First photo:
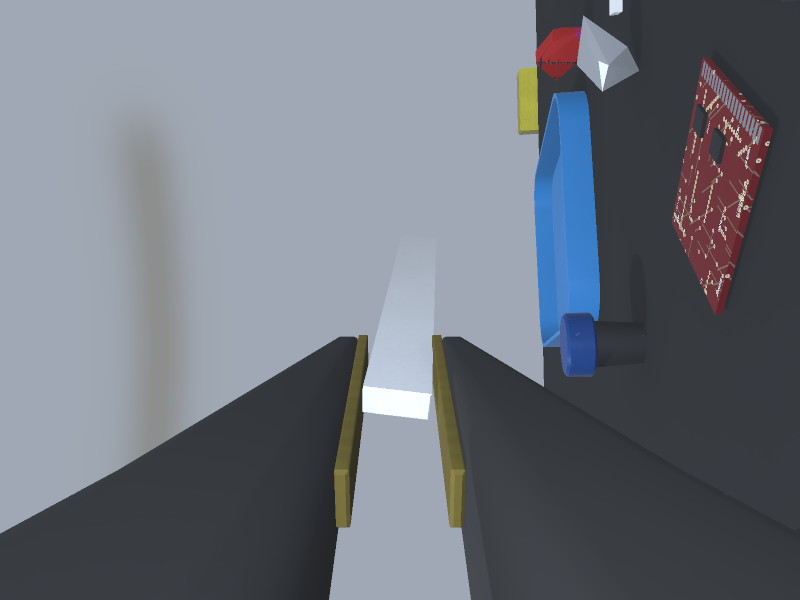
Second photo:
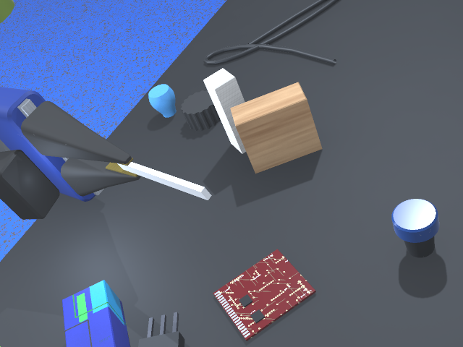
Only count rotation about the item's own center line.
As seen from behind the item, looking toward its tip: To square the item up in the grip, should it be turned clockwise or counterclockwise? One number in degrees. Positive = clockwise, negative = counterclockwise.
-6
